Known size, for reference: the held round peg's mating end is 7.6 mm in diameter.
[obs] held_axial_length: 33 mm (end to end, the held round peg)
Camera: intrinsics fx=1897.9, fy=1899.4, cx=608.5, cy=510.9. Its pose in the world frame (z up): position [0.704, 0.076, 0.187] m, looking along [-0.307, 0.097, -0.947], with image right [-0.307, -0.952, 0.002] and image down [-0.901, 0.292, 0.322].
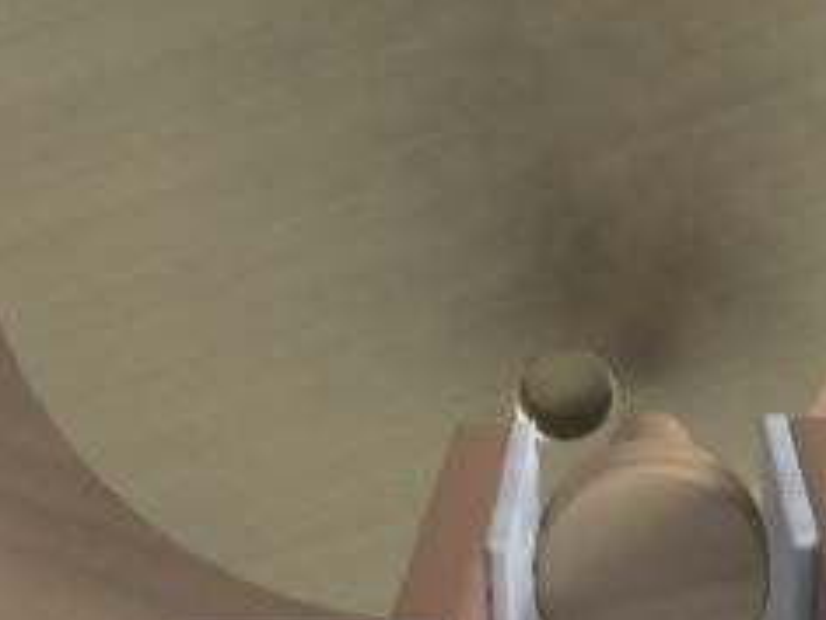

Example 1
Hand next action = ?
Shift the held round peg 8 mm to the left and 1 mm nearer to the camera. Then push it straight in.
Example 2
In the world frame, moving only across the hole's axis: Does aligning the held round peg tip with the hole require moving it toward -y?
no
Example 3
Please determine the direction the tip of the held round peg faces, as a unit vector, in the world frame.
[-0.01, -0.01, -1.00]
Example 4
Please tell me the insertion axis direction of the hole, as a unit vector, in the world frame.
[0.00, 0.00, -1.00]
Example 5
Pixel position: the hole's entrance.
(565, 397)
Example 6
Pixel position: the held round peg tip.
(649, 450)
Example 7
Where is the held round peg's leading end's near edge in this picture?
(649, 416)
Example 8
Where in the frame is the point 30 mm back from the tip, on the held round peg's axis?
(651, 567)
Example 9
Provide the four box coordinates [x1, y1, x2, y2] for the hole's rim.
[518, 351, 612, 442]
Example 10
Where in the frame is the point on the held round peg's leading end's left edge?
(614, 450)
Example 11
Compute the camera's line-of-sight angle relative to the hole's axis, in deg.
15°
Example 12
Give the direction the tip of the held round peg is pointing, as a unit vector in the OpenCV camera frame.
[0.01, -0.32, 0.95]
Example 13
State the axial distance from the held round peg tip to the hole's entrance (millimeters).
14 mm
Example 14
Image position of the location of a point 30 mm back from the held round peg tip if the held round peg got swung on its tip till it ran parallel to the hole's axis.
(658, 569)
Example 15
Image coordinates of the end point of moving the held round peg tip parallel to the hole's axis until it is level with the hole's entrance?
(645, 407)
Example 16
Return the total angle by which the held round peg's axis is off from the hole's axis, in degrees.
1°
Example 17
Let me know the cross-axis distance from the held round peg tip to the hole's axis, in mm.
8 mm
